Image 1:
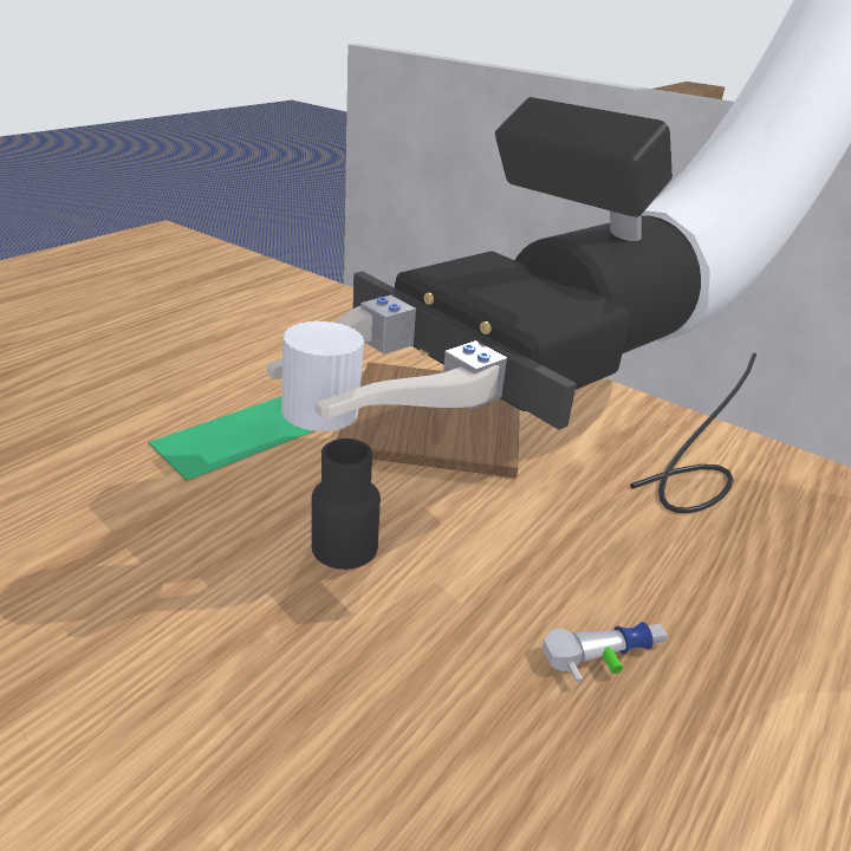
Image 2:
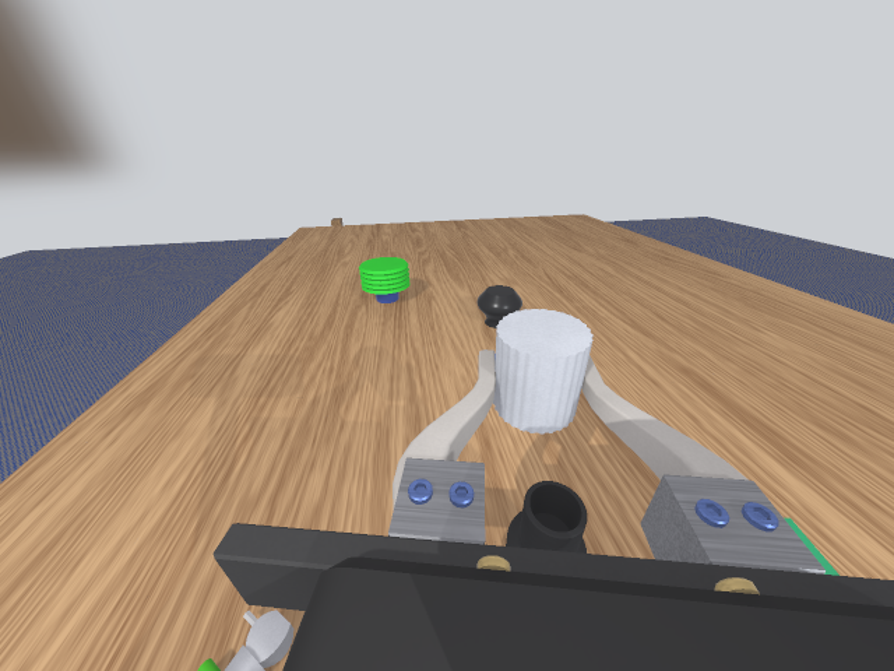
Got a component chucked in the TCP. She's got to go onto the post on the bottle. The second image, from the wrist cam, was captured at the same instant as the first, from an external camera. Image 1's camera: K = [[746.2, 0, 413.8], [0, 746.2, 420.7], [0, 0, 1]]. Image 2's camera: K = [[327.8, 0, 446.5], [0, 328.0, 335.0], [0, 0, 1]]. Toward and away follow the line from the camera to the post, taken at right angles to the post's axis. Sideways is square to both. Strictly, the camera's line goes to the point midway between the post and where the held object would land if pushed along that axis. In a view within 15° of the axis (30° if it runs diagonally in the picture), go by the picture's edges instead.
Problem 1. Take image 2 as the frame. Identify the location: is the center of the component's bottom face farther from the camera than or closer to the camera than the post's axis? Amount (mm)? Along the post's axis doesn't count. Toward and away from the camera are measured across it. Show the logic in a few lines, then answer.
Image 2: bottom at [533, 402], post at [555, 506]
Image 1: bottom at [320, 411], post at [347, 451]
Let g be the gap along the axis, d the offset away from image 2's camera, and s the offset to the right in image 2
s ≈ -13.6 mm
In image 2 it looks 29.5 mm out along the axis: 0.58 g + 0.81 d + 0.07 s = 29.5
In image 1 it looks 15.0 mm out along the axis: 0.82 g - 0.19 d + 0.53 s = 15.0
Solving: g = 30.7 mm, d = 15.6 mm
Answer: 15.6 mm farther
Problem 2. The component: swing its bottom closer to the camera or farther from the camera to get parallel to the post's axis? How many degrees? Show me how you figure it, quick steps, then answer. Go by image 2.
Bottom at [533, 402]
30 mm back along its center line: [543, 330]
If it were straight, that would be at [544, 328]
The difference has a component of 2.1 px closer to the camera
At about 1.55 px/mm, that's 2.1 / 1.55 = 1.4 mm
Its rear end leans asin(1.4 / 30) = 3° that way, so its bottom points farther from the camera
Answer: 3° closer
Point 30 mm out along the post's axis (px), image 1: [348, 389]
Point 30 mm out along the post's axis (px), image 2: [569, 447]
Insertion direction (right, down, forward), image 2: [0.02, 0.87, 0.50]
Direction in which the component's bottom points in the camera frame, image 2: [0.04, 0.84, 0.54]
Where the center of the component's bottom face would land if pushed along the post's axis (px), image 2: [524, 460]
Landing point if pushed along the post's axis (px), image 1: [320, 477]
